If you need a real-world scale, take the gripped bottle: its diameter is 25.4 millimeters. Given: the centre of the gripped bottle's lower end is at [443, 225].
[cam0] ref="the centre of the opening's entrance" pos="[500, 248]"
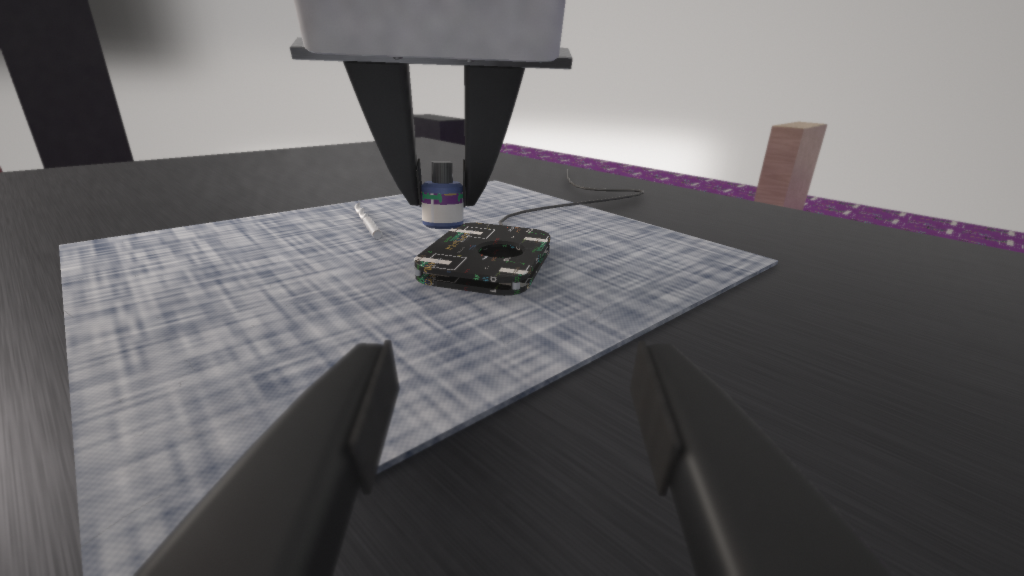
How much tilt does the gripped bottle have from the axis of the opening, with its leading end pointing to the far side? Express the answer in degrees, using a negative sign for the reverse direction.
-7
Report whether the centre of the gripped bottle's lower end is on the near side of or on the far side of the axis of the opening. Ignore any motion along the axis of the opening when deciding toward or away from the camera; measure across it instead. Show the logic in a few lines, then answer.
Leading end at [443, 225], opening at [500, 248]
Gap along the axis ≈ 11.7 mm
Pushed straight in, it lands at [443, 243]
Its miss has a component of 5.2 px to the far side
Scale that way ≈ 0.53 px/mm
Offset = 5.2 / 0.53 = 9.8 mm
Answer: far side
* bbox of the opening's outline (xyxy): [478, 241, 522, 256]
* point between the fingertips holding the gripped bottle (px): [442, 201]
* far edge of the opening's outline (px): [499, 241]
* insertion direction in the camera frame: [-0.03, 0.91, 0.41]
